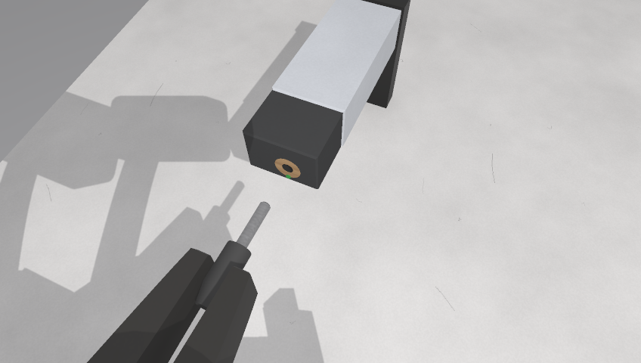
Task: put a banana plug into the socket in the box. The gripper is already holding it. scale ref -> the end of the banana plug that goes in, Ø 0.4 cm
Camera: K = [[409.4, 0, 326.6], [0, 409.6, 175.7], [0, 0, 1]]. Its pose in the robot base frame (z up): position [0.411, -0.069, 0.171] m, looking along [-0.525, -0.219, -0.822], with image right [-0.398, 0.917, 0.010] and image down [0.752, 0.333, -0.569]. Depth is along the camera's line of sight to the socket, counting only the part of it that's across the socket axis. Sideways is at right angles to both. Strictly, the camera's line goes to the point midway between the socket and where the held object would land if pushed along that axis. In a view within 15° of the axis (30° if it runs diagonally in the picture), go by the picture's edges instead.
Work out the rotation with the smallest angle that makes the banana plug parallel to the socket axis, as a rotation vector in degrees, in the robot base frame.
[0, 0, 0]
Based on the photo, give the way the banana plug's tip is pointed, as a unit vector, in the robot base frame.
[-1.00, 0.00, 0.00]
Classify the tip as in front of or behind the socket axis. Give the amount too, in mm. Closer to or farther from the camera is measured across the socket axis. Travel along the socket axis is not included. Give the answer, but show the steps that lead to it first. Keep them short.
Tip at [266, 204], socket at [287, 168]
Gap along the axis ≈ 16.1 mm
Pushed straight in, it lands at [287, 169]
Its miss has a component of 1.0 px away from the viewer
Scale that way ≈ 1.37 px/mm
Offset = 1.0 / 1.37 = 0.7 mm
So: 0.7 mm behind
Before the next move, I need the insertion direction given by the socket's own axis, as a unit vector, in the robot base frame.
[-1.00, 0.00, 0.00]
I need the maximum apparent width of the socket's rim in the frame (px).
12
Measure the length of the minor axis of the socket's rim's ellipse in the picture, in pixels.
6
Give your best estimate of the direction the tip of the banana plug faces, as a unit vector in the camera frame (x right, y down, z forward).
[0.40, -0.75, 0.53]
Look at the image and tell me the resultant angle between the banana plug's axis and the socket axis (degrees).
0
